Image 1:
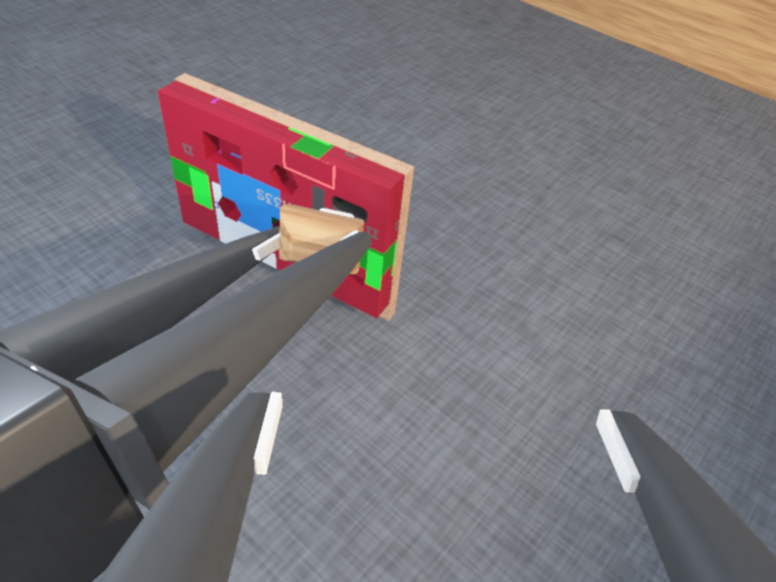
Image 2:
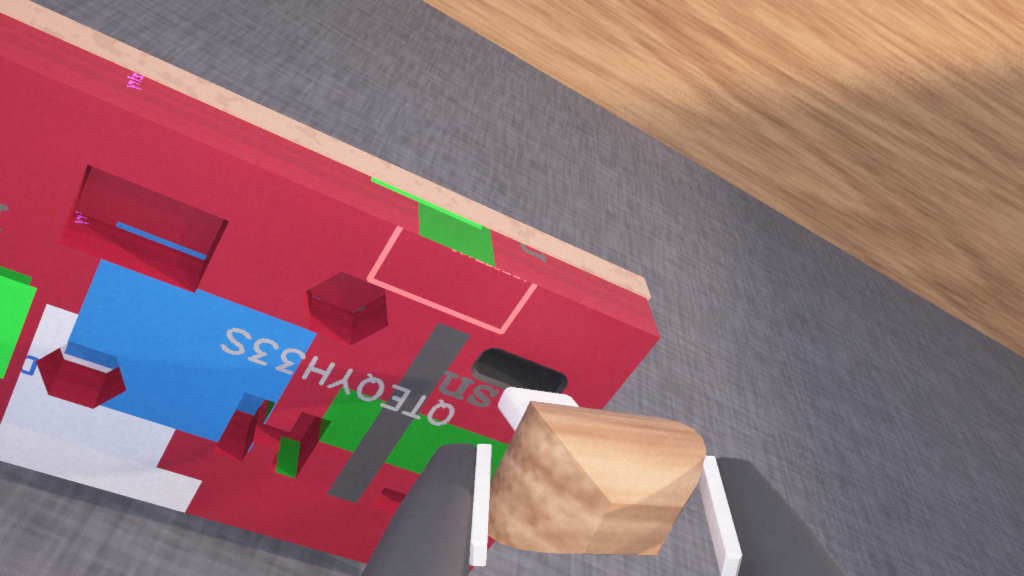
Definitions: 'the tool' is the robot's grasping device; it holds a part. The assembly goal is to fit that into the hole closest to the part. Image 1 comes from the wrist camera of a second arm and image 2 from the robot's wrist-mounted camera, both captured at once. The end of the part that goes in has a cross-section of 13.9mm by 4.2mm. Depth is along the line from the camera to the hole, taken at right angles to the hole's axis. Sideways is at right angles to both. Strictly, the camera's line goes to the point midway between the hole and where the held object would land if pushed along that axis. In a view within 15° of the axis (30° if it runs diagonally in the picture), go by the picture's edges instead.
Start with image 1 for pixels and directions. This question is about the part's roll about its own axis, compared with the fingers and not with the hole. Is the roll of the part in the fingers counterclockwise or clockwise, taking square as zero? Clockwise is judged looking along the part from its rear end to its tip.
clockwise
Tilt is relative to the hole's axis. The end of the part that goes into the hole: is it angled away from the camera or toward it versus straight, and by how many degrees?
Away from the camera, 19.3°
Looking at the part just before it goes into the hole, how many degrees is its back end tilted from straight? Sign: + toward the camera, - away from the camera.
+19.3°
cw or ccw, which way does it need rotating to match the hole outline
cw
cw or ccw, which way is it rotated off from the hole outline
ccw
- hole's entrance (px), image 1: (349, 209)
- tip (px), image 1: (336, 215)
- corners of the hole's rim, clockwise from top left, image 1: (333, 196), (366, 210), (365, 222), (332, 208)
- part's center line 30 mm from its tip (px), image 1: (311, 251)
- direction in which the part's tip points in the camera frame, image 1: [0.23, -0.51, 0.83]
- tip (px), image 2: (534, 401)
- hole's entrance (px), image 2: (519, 376)
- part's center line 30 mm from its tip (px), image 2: (628, 522)
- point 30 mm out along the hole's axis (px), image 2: (540, 509)
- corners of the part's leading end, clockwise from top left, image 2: (506, 386), (570, 395), (560, 414), (496, 406)
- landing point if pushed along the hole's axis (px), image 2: (528, 364)
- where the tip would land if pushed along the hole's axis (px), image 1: (349, 203)
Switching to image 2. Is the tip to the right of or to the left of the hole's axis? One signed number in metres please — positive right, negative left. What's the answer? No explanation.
0.002
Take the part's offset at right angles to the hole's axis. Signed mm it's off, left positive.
-2 mm
